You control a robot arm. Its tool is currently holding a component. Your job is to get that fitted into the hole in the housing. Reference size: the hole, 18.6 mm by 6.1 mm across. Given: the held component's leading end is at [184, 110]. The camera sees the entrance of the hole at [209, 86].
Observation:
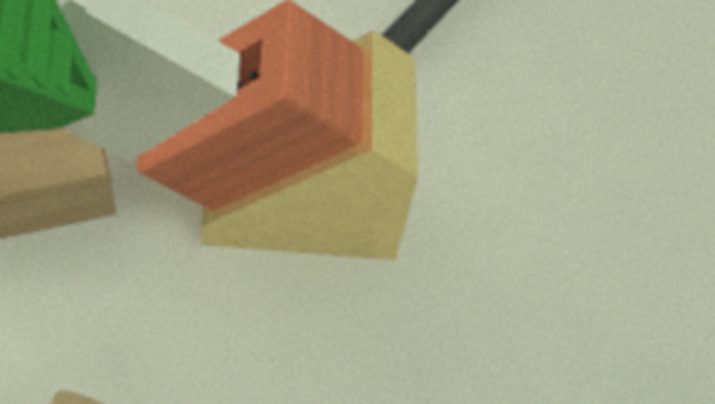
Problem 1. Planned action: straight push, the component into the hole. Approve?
Not yet. Swing the component's back end 2.1° toward the camera, pivoting on its leading end. Move the component 3.8 mm up in the image and 17.2 mm away from the camera. Then guide it straight in.

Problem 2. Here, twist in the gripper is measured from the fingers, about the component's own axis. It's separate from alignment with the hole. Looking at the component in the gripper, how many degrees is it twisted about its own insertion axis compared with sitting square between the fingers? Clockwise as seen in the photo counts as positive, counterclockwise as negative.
8.7°

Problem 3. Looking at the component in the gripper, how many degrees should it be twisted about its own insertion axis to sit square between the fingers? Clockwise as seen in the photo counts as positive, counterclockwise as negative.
-8.7°

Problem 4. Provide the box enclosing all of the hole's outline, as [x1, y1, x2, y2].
[159, 37, 262, 133]

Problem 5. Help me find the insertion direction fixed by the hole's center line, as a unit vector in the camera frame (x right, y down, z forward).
[0.74, 0.45, 0.49]

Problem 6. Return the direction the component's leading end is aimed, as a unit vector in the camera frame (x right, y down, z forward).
[0.77, 0.45, 0.46]

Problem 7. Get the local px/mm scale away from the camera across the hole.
4.1

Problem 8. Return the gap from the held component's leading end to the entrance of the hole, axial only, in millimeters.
11.5

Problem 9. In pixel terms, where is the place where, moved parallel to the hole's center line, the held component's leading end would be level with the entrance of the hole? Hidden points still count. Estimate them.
[260, 154]

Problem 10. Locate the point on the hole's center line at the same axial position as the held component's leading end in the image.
[139, 45]
